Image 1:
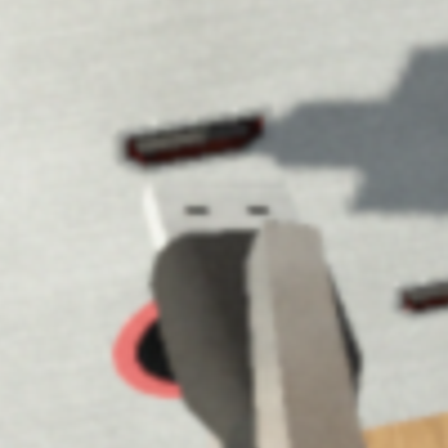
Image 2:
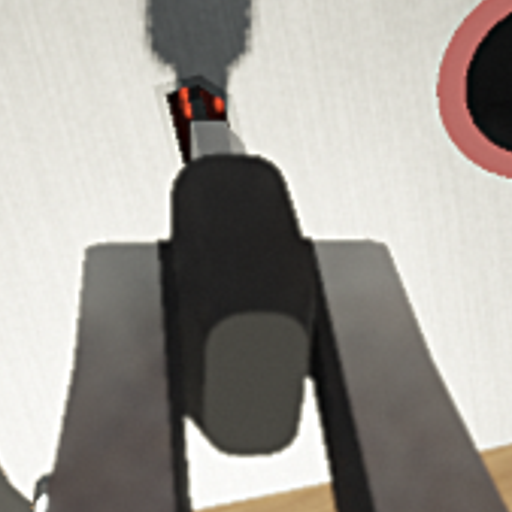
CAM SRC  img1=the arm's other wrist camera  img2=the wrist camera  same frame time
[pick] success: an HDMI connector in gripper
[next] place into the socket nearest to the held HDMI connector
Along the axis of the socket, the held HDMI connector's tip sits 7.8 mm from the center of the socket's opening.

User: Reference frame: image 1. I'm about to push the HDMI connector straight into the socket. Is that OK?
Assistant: Not yet. Turn the HDMI connector 14 degrees anticlockwise, as seen from its tail end. Then slide it straight in.
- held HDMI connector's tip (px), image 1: (212, 196)
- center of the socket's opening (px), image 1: (194, 142)
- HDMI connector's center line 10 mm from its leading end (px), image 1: (236, 270)
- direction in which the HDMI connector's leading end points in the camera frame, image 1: [-0.25, -0.74, 0.62]
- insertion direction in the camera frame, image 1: [-0.25, -0.74, 0.62]
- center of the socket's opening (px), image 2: (209, 157)
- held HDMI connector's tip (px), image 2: (216, 194)
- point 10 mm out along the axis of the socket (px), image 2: (218, 205)
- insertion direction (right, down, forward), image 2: [-0.02, -0.45, 0.89]
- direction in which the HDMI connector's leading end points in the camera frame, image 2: [-0.02, -0.45, 0.89]
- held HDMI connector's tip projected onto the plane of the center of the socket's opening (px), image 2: (209, 158)
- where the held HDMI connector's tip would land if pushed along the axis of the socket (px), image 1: (194, 142)
